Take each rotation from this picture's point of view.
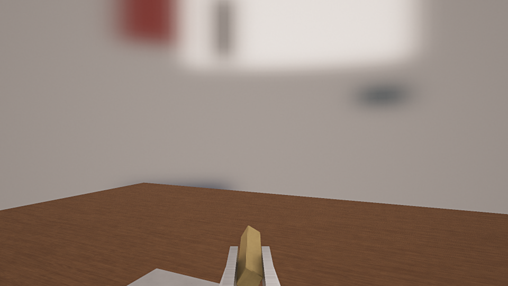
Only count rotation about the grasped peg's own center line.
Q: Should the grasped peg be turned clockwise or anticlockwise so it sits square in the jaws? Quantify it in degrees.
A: Anticlockwise, 31 degrees
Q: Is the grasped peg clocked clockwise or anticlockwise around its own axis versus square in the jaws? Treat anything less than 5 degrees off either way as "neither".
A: Clockwise
